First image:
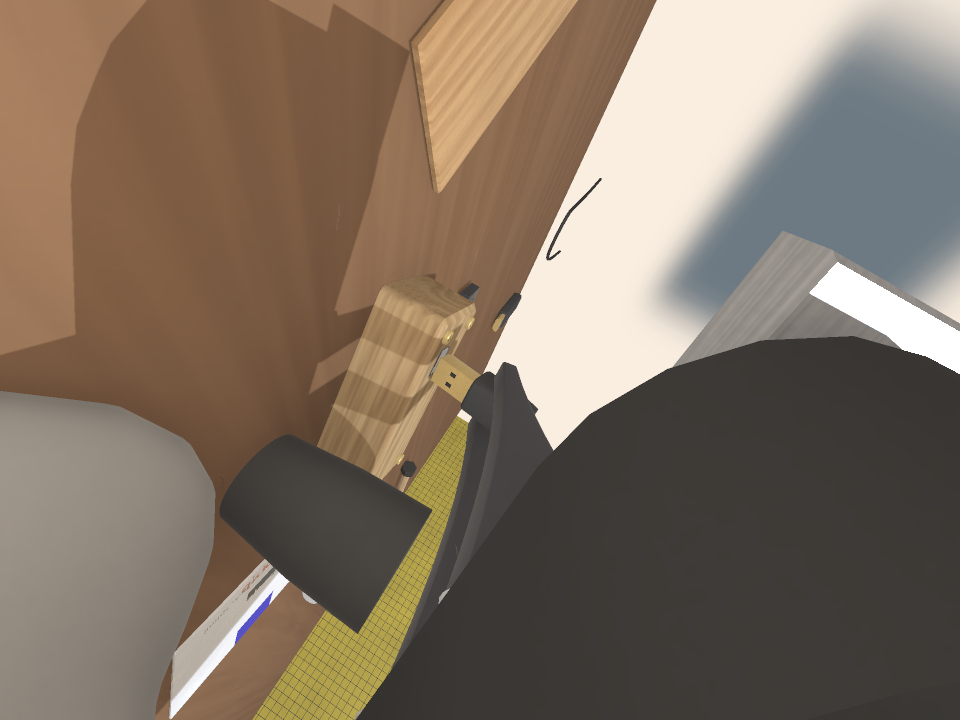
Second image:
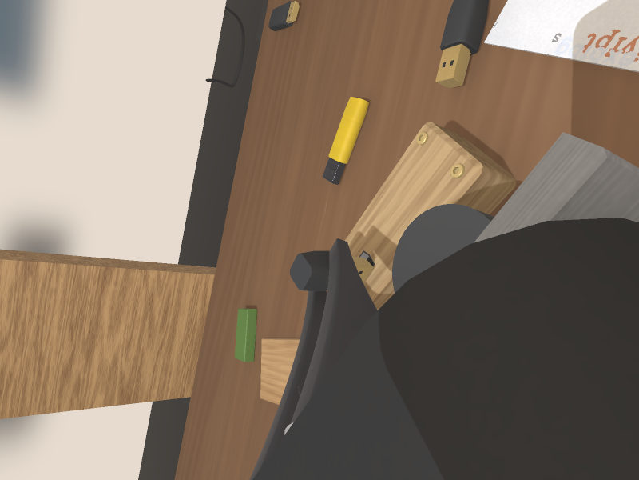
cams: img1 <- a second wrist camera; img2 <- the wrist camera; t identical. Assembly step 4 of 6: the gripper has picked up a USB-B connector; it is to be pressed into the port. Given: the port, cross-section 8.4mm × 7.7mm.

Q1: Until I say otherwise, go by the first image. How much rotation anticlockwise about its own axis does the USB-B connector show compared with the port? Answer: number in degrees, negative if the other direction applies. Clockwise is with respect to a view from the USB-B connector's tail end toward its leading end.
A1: 5
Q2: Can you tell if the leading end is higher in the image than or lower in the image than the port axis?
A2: Lower
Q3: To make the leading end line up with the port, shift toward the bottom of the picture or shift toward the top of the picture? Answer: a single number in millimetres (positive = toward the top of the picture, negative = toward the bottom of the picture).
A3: 1
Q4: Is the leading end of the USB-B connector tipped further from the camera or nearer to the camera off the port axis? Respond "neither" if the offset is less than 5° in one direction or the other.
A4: Further
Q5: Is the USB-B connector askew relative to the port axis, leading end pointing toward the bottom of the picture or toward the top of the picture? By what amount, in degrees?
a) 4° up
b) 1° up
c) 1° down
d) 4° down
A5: a
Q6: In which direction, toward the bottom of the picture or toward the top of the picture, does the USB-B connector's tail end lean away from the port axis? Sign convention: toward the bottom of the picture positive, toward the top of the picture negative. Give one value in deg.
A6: 4
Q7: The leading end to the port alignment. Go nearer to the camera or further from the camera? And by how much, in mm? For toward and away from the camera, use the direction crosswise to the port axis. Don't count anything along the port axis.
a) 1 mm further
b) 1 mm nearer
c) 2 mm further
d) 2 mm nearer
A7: c
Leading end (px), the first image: (441, 365)
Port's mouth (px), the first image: (440, 359)
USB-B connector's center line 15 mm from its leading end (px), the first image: (482, 394)
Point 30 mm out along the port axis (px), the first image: (527, 412)
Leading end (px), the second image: (363, 268)
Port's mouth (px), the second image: (363, 264)
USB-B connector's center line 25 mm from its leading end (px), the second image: (312, 271)
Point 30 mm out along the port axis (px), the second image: (296, 256)
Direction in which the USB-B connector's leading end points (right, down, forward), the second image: [0.77, 0.03, 0.64]
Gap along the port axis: 2 mm
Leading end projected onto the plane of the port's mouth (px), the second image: (366, 269)
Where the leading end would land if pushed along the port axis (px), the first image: (437, 362)
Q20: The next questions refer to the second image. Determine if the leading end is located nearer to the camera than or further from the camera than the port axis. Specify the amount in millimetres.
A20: Nearer, 2 mm
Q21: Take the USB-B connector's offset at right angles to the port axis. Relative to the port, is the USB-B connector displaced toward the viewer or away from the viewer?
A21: Toward the viewer
